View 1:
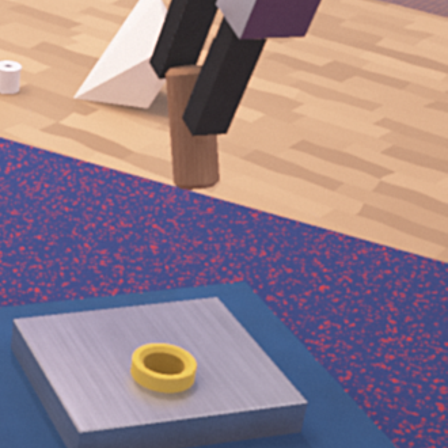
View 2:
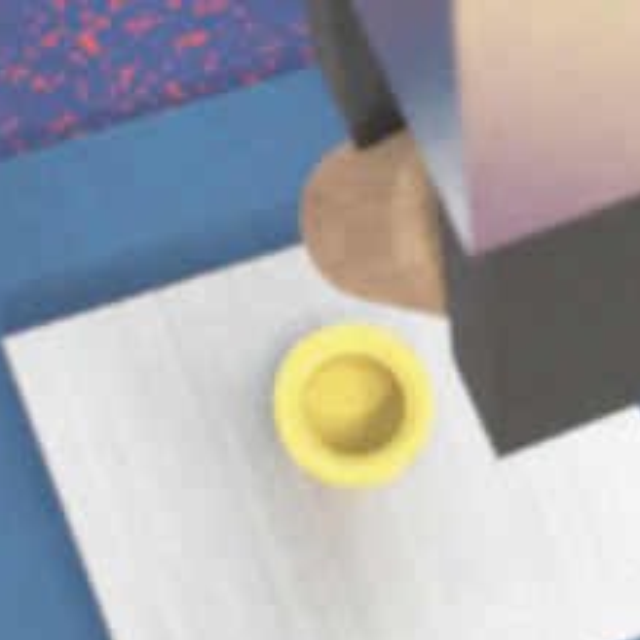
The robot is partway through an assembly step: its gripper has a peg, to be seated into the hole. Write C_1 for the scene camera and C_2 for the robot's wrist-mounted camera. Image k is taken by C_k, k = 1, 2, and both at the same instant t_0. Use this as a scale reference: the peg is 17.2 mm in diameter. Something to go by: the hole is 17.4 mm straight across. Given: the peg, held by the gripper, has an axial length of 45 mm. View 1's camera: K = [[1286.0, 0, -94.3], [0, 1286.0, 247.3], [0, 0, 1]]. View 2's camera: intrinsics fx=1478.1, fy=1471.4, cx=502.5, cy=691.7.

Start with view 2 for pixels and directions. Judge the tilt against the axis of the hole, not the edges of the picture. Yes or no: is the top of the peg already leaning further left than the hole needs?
no
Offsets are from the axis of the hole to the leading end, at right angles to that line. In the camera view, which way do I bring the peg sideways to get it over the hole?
To the right
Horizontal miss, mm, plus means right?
-1.2 mm
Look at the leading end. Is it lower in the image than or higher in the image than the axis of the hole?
higher
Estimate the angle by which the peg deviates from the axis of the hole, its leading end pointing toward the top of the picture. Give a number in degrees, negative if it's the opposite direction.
17.4
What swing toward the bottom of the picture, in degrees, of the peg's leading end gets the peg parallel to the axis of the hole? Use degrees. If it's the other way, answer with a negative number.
17.4
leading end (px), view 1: (196, 186)
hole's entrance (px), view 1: (164, 360)
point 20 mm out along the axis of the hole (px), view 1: (171, 319)
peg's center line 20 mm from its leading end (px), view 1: (193, 134)
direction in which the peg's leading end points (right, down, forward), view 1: [0.11, 0.98, 0.19]
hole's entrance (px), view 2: (354, 402)
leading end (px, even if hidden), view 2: (374, 220)
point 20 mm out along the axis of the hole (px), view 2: (360, 374)
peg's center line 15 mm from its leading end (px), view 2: (408, 220)
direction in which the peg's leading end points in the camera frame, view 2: [-0.31, -0.29, 0.91]
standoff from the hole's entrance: 81.6 mm
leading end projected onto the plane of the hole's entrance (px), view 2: (347, 383)
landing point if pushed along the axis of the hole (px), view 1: (168, 364)
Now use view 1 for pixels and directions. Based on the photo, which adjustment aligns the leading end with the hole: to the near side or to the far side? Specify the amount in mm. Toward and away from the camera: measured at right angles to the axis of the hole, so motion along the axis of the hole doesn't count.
2.9 mm to the far side
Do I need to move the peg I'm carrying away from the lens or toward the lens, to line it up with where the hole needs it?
I need to move it away from the lens.
